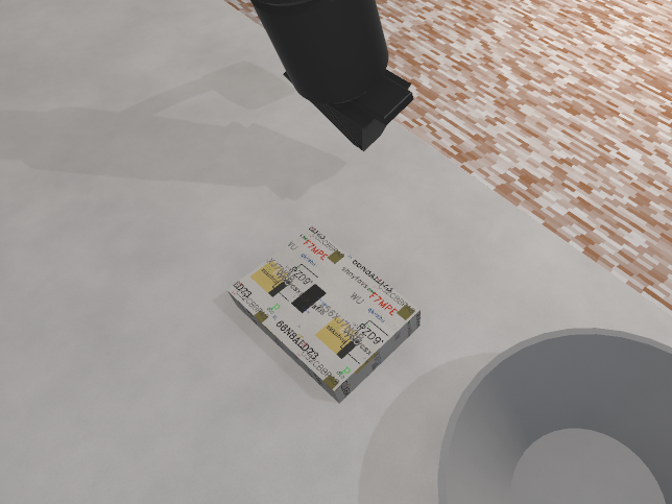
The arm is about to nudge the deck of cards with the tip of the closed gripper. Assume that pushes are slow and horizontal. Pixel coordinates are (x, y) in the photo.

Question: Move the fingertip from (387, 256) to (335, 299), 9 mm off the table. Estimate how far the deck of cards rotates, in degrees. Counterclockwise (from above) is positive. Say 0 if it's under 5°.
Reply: 0
